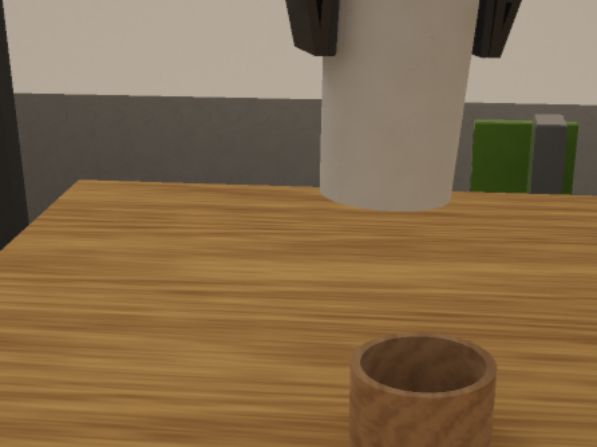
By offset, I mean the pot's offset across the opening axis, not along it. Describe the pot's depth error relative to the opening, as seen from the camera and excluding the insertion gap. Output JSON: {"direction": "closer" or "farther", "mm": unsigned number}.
{"direction": "closer", "mm": 10}

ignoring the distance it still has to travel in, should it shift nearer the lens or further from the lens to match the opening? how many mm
further from the lens, 10 mm

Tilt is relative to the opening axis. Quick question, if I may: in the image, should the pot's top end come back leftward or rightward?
It should come back 3° leftward.

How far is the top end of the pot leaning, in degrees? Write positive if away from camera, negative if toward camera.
+3°

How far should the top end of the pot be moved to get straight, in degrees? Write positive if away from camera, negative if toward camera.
-3°

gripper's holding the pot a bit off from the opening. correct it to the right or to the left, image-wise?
to the right

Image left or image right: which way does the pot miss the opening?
Image left
